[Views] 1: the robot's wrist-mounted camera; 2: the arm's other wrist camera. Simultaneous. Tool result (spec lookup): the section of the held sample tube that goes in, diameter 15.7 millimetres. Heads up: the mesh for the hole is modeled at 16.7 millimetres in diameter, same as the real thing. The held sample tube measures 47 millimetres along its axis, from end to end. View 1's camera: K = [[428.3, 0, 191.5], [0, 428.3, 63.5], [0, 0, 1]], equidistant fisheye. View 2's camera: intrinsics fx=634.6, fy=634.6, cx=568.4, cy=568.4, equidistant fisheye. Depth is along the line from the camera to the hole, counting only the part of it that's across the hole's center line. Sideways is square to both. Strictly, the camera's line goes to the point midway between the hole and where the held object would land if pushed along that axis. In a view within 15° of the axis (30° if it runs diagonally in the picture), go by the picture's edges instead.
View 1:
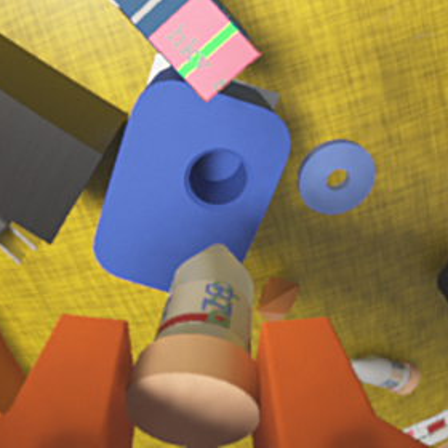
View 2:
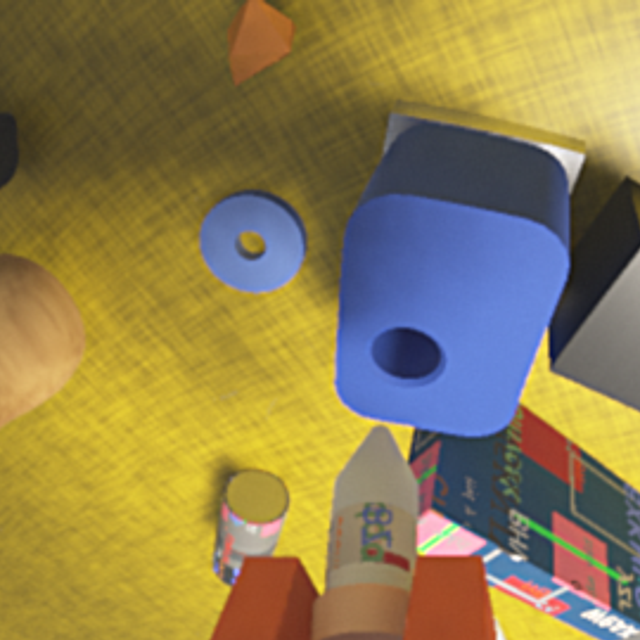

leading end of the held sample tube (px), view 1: (218,250)
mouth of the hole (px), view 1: (218,180)
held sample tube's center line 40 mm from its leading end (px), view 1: (195,382)
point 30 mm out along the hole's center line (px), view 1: (224,231)
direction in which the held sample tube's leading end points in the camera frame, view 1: [0.13, -0.12, 0.98]
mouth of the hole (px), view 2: (404,358)
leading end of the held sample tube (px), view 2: (380,431)
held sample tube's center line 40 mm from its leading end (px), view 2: (370,618)
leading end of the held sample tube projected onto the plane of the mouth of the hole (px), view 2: (404,337)
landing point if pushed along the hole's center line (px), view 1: (214,200)
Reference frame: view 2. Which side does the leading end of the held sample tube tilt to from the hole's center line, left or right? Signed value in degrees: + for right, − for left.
-6
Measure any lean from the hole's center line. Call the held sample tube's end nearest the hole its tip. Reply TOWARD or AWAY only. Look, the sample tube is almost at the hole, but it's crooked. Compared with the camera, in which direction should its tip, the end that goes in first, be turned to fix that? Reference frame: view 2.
TOWARD
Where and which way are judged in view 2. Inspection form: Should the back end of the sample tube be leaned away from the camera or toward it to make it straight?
The back end should be leaned 3° away from the camera.
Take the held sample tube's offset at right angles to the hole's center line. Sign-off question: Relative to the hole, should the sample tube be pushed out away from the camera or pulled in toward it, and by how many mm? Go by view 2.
Out away from the camera, 6 mm
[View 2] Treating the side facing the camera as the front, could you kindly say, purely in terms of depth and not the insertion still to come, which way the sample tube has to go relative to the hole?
Toward the back
